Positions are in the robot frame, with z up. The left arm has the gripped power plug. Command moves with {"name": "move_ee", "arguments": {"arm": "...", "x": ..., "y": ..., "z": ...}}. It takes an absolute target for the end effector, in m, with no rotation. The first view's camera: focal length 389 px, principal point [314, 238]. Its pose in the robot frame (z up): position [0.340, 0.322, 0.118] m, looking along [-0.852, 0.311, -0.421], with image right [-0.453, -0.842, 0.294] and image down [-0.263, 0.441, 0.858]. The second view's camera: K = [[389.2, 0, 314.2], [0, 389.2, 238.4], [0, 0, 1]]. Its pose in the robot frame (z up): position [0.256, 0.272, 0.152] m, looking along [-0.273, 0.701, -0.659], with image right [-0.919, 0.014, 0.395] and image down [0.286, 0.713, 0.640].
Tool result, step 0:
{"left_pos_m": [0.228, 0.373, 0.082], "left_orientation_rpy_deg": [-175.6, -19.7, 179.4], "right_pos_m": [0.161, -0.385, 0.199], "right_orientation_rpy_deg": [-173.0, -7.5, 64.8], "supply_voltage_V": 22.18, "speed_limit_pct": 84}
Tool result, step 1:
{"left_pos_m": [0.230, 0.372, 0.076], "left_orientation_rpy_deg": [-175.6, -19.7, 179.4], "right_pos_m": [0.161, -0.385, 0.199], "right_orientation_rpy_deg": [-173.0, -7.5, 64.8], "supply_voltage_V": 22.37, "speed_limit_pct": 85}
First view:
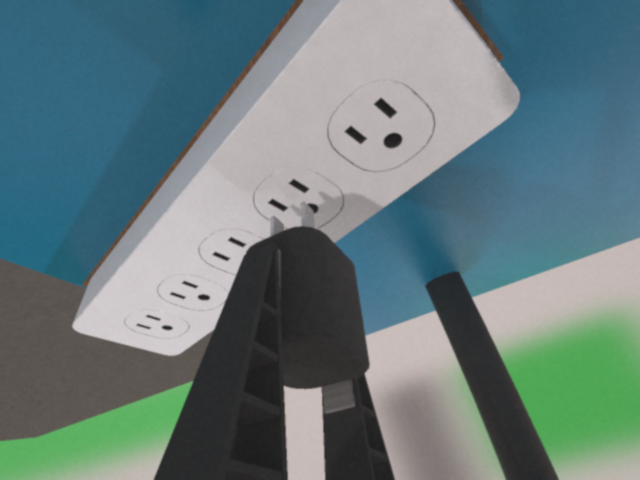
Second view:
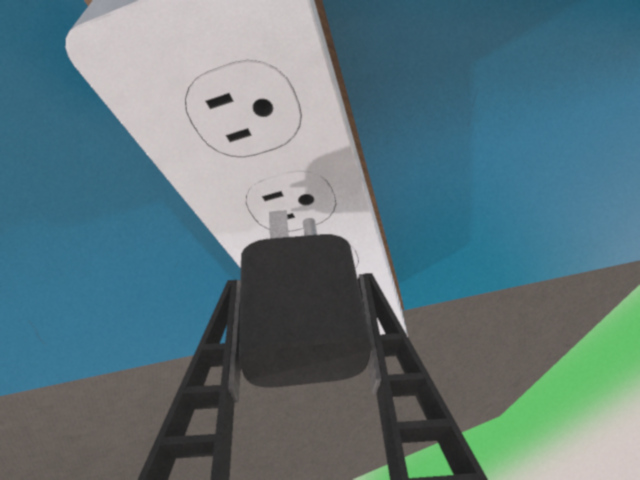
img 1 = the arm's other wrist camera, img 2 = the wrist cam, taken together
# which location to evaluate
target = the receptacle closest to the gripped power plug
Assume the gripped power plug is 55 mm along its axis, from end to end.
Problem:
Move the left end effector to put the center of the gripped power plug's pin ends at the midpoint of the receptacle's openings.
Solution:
{"name": "move_ee", "arguments": {"arm": "left", "x": 0.227, "y": 0.371, "z": 0.067}}
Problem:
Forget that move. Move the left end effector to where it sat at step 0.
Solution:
{"name": "move_ee", "arguments": {"arm": "left", "x": 0.228, "y": 0.373, "z": 0.082}}
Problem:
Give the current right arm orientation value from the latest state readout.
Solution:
[-173.0, -7.5, 64.8]
